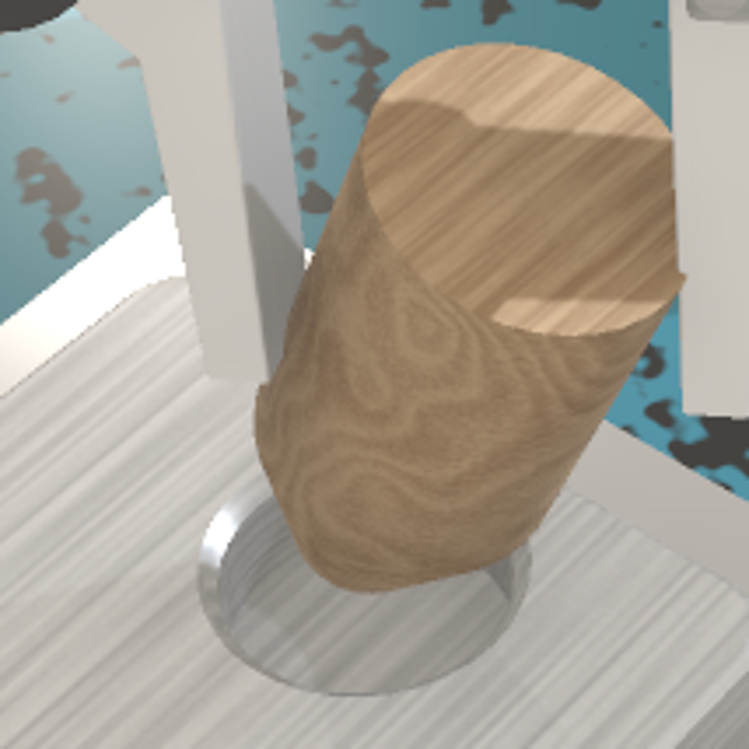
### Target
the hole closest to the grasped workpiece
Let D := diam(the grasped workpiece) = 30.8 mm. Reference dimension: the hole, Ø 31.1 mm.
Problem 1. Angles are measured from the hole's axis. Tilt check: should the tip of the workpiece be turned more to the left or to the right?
right

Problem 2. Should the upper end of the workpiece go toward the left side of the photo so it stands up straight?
Yes

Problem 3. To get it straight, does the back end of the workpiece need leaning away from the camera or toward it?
Away from the camera
